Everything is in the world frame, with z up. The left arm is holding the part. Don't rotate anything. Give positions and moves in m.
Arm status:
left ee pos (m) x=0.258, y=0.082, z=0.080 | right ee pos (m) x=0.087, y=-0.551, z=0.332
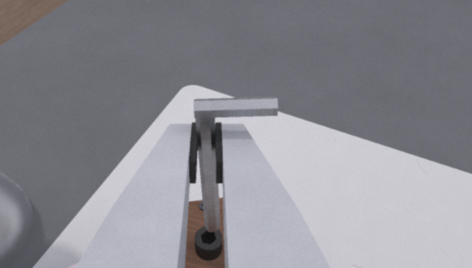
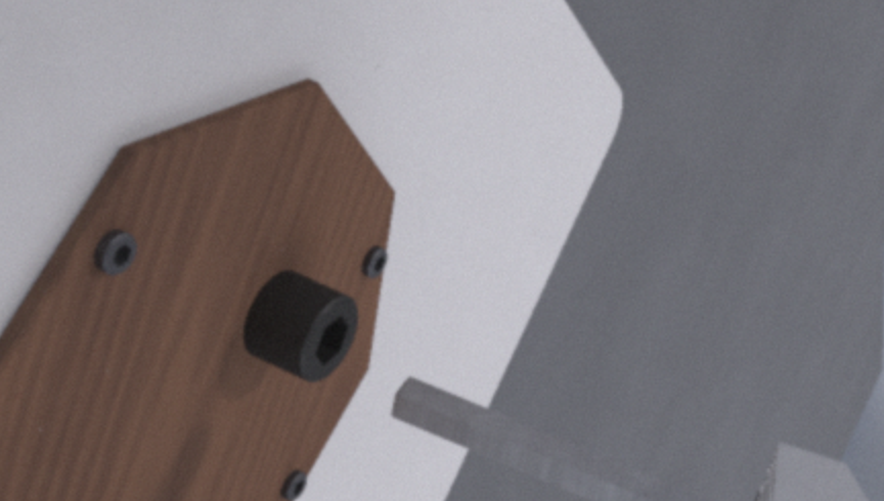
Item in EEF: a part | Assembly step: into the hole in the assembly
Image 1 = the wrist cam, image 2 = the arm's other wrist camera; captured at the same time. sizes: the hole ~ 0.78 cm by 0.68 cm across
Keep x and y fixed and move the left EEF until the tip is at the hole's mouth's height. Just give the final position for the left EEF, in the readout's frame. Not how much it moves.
x=0.258, y=0.082, z=0.067

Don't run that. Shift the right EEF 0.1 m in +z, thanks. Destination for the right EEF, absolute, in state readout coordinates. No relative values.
x=0.087, y=-0.551, z=0.432
